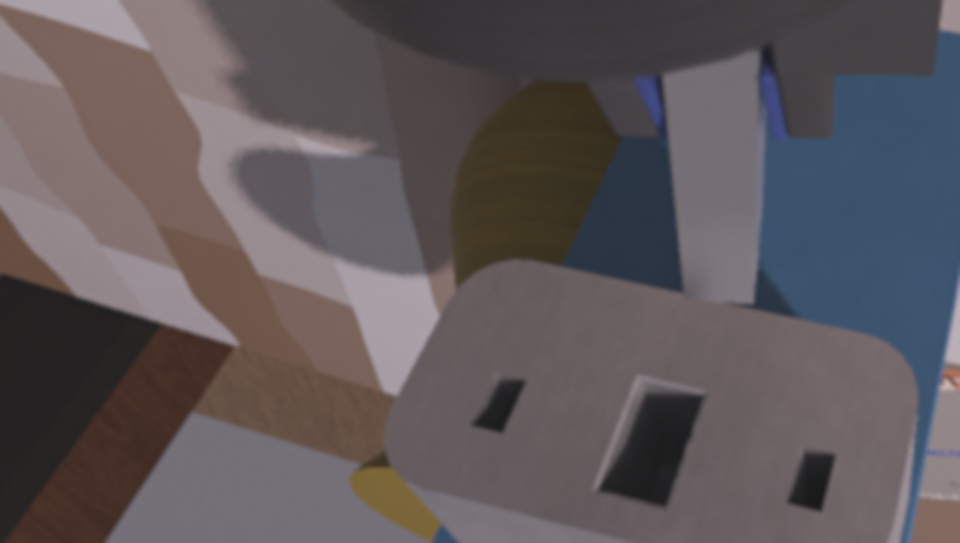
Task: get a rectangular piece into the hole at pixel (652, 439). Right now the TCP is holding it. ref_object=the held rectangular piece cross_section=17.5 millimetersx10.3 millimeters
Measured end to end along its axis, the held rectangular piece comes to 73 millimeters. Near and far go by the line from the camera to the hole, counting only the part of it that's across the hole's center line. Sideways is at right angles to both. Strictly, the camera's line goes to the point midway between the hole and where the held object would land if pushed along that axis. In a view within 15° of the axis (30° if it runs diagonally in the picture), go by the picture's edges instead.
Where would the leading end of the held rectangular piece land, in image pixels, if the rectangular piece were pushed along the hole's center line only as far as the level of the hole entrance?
[742, 345]
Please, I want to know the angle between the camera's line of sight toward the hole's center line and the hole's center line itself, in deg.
23°
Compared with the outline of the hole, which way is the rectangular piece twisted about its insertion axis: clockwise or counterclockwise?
It's twisted counterclockwise.
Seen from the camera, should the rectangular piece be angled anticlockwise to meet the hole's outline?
No
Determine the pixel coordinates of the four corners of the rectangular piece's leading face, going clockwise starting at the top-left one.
[698, 196], [762, 200], [753, 304], [684, 300]
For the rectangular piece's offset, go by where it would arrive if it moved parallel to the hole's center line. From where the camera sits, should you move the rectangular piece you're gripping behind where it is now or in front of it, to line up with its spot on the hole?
In front
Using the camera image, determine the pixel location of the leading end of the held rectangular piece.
[725, 248]
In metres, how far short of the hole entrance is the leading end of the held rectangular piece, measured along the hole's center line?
0.0341 m
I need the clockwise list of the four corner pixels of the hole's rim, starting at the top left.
[639, 378], [704, 393], [665, 505], [596, 488]
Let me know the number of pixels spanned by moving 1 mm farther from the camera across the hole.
5.7
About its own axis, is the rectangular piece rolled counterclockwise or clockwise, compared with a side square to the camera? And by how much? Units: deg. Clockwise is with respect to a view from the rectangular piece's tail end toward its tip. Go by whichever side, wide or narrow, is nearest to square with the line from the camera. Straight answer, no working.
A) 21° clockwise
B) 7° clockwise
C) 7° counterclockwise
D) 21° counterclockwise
B
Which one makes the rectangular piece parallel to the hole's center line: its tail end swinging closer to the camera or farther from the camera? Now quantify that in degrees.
Farther, 5°
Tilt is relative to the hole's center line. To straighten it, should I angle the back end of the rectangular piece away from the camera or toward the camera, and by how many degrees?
Away from the camera, 5 degrees
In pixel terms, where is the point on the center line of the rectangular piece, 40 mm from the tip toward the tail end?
[721, 108]
